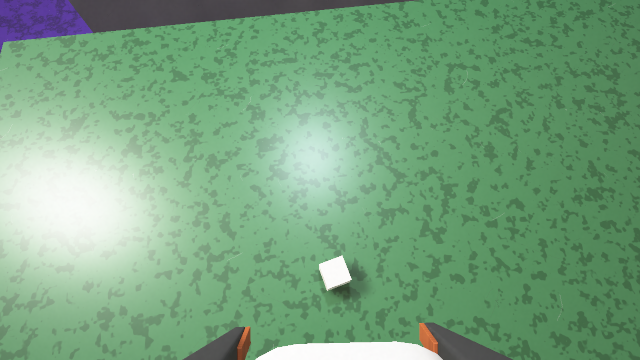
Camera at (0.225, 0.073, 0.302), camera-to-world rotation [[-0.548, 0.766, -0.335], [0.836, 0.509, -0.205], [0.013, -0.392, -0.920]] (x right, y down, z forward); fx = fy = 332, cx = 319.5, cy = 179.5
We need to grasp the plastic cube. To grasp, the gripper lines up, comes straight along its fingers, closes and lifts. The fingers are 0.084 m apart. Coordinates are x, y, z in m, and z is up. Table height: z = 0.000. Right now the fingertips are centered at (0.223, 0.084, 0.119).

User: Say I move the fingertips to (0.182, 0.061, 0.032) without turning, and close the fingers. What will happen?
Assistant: The fingers miss it, and close on air.

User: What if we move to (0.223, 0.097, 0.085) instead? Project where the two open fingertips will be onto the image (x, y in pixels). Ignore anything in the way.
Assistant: (278, 346) and (421, 342)

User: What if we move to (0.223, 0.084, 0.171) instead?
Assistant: (224, 340) and (460, 334)
